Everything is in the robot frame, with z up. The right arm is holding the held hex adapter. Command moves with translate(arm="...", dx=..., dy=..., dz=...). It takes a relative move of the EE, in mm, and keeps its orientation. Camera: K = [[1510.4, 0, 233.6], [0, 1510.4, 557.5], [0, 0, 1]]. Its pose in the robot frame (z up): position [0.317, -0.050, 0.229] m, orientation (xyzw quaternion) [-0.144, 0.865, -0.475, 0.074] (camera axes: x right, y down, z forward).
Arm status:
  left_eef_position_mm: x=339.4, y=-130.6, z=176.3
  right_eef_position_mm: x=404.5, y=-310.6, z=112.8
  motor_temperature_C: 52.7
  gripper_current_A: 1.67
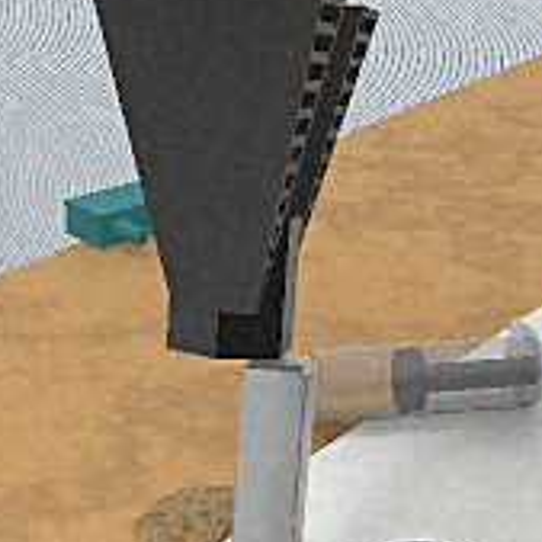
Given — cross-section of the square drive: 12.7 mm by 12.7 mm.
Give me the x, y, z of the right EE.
x=404.5, y=-310.6, z=112.8
